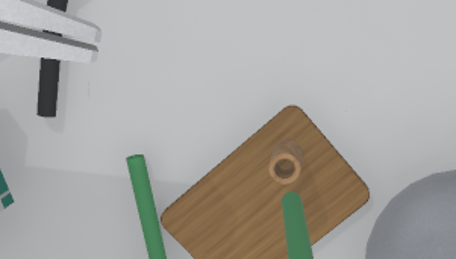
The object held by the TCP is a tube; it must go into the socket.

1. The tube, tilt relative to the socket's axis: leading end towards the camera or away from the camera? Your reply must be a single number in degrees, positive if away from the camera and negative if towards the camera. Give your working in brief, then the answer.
Leading end at (291, 201)
30 mm back along its center line: (296, 230)
If it were straight, that would be at (287, 231)
The difference has a component of 1.7 px towards the camera
At about 3.04 px/mm, that's 1.7 / 3.04 = 0.6 mm
Its tail end leans asin(0.6 / 30) = 1° that way, so its leading end points away from the camera
=> 1

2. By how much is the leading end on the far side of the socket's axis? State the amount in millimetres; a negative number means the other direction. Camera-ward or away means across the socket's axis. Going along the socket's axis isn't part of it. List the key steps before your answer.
Leading end at (291, 201), socket at (284, 169)
Gap along the axis ≈ 8.5 mm
Pushed straight in, it lands at (292, 193)
Its miss has a component of 22.7 px away from the camera
Scale that way ≈ 2.68 px/mm
Offset = 22.7 / 2.68 = 8.5 mm
=> 8.5

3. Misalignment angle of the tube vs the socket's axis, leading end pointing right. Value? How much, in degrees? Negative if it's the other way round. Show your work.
Leading end at (291, 201)
30 mm back along its center line: (296, 230)
If it were straight, that would be at (287, 231)
The difference has a component of 9.1 px right
At about 3.25 px/mm, that's 9.1 / 3.25 = 2.8 mm
Its tail end leans asin(2.8 / 30) = 5° that way, so its leading end points left
=> -5

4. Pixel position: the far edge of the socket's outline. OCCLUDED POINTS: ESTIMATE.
(282, 179)

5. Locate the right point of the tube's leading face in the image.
(301, 202)

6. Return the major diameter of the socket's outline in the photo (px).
20

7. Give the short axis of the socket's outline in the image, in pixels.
19

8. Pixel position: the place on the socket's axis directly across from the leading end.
(283, 175)
